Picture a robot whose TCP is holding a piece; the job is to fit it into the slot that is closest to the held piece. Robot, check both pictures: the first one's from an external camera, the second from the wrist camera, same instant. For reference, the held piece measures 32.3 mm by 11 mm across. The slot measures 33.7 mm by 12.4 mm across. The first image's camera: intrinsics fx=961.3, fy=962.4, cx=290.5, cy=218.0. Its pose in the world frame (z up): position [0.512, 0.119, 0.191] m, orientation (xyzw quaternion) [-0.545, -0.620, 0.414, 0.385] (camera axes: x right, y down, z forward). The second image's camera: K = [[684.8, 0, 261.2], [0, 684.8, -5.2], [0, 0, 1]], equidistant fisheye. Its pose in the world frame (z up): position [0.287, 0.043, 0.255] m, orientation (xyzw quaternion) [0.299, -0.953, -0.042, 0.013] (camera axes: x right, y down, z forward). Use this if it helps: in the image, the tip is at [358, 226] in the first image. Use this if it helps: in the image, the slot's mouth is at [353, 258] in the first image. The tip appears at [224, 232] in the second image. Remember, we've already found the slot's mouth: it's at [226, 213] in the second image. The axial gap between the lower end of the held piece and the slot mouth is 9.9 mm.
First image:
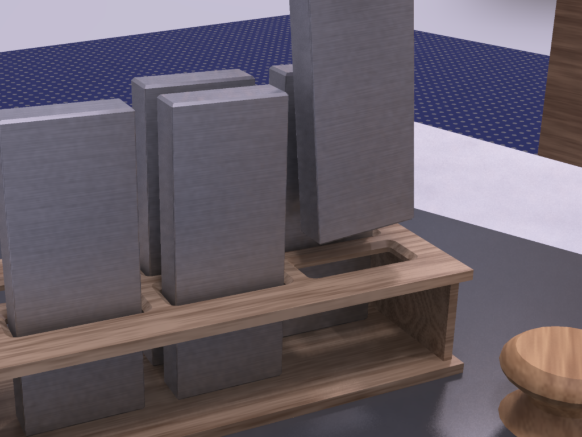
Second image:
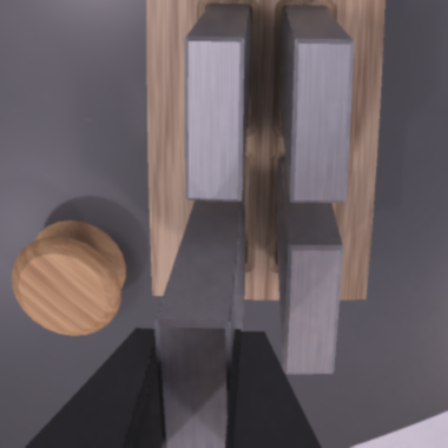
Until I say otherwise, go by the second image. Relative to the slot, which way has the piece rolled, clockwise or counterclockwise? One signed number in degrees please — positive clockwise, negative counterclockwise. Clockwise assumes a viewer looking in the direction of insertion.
-1
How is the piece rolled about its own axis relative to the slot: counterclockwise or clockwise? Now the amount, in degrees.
1 degree counterclockwise
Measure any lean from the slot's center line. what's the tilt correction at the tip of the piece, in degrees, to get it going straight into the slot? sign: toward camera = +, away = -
+5°
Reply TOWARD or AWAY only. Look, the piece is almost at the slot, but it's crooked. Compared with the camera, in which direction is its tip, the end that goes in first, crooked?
AWAY
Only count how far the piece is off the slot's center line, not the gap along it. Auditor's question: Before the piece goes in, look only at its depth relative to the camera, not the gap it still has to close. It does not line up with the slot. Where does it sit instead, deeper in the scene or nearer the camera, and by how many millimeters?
Deeper in the scene, 1.2 mm
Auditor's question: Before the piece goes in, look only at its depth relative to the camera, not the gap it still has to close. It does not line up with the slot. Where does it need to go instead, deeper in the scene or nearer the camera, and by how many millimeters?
Nearer the camera, 1.2 mm
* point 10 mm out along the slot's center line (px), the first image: [354, 226]
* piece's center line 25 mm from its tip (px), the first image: [356, 145]
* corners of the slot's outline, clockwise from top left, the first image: [292, 259], [389, 241], [412, 256], [312, 276]
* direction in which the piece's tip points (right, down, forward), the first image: [0.05, 0.92, 0.40]
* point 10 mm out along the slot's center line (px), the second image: [224, 228]
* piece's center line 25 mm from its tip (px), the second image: [218, 268]
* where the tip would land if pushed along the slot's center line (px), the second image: [226, 217]
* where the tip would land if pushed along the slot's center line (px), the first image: [356, 257]
